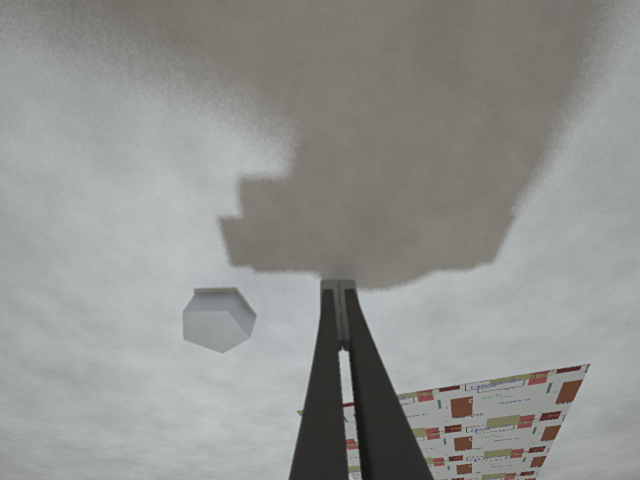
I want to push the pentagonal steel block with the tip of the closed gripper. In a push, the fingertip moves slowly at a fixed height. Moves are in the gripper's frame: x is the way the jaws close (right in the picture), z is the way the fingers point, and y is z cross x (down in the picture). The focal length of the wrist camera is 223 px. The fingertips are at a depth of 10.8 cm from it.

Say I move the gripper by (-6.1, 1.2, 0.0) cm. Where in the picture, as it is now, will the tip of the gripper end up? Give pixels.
(218, 303)

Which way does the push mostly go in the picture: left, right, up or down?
left

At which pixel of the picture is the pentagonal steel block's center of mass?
(218, 321)

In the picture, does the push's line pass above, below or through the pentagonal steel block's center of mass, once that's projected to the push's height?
Above it

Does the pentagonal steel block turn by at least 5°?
Yes.
